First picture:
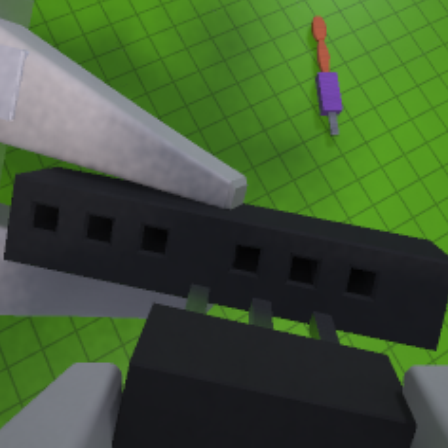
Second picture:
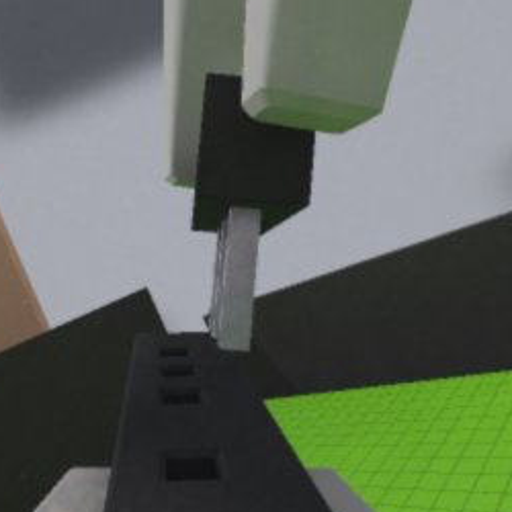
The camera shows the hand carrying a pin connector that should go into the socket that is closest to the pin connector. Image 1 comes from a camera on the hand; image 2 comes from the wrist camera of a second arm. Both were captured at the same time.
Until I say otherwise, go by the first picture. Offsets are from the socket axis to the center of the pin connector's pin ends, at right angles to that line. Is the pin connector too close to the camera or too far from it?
Too far

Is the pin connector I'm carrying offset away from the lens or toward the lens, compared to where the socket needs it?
It's offset away from the lens.

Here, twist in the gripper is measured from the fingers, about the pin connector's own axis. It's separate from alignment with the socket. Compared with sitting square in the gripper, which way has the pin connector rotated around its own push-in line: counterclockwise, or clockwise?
It has rotated clockwise, by 13 degrees.

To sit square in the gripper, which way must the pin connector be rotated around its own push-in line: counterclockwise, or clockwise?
It must be rotated counterclockwise, by 13 degrees.

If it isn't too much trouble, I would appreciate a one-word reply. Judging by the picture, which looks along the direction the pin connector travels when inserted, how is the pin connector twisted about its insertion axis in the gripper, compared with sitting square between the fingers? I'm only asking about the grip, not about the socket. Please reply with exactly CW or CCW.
CW

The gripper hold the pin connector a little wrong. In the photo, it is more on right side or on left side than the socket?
Left side

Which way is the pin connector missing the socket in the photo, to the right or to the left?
It's missing it to the left.

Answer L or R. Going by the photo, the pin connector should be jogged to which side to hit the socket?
R

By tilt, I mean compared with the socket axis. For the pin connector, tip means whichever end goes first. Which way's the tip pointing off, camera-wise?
Toward the camera.

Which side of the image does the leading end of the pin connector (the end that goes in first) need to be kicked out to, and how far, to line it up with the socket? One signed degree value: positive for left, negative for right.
-5°

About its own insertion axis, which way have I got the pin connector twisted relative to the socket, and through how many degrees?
Clockwise, through 4 degrees.

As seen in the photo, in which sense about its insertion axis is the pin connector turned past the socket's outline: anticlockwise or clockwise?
clockwise
